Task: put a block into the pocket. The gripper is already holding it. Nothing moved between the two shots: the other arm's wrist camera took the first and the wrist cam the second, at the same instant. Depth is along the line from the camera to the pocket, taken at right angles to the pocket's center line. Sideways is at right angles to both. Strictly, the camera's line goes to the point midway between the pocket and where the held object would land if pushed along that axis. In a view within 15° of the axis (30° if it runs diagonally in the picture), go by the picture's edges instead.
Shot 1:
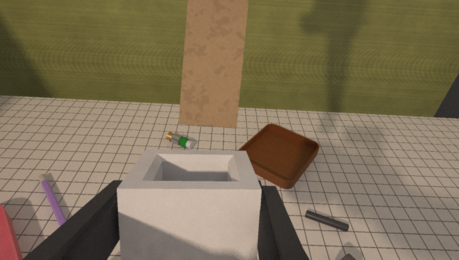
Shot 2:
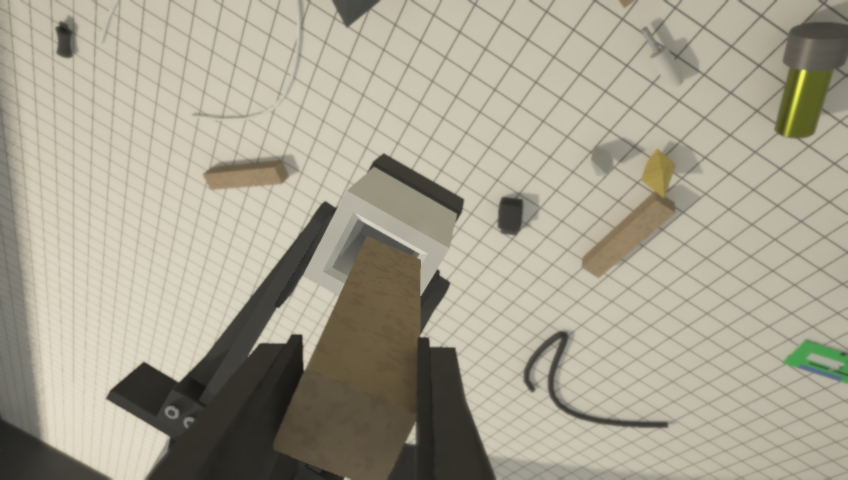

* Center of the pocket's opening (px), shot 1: [194, 166]
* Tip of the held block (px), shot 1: [206, 124]
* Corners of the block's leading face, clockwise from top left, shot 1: [179, 120], [229, 124], [236, 128], [178, 124]
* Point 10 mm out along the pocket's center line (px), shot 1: [194, 135]
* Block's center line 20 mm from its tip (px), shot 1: [211, 61]
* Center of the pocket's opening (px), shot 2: [374, 262]
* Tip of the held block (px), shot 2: [384, 268]
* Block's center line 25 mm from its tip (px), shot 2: [377, 295]
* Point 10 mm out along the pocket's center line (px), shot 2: [367, 274]
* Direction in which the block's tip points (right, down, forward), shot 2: [0.00, -0.23, 0.97]
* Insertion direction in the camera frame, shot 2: [0.11, -0.30, 0.95]
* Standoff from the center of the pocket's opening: 12 mm
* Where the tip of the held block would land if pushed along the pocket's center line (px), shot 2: [391, 254]
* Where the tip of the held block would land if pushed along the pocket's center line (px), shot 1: [205, 160]

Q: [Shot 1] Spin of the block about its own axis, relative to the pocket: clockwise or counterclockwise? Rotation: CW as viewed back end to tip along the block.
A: Counterclockwise

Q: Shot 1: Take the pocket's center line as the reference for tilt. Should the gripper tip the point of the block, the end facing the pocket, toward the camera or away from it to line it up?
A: Away from it

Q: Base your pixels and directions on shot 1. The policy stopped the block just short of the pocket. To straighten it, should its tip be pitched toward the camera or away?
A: Its tip should be pitched away from the camera.

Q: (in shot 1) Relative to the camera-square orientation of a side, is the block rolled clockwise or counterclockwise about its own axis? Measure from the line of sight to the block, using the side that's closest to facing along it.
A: Counterclockwise

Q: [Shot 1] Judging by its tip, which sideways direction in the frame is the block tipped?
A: Left

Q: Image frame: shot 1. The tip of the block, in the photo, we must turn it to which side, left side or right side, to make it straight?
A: right

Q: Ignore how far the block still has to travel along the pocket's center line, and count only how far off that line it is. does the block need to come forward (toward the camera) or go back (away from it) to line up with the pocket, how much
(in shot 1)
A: forward, 5 mm

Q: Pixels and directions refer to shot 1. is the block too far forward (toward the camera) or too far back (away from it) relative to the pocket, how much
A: too far back, 5 mm

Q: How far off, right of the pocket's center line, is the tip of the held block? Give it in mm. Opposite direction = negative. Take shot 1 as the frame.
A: +4

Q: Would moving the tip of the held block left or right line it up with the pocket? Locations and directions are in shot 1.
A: Left

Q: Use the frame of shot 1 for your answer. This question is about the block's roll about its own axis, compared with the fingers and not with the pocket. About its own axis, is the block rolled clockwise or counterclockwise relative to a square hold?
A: Clockwise

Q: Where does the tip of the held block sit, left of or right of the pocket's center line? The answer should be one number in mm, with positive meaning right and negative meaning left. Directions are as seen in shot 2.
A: +4

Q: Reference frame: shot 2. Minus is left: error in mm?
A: 4 mm
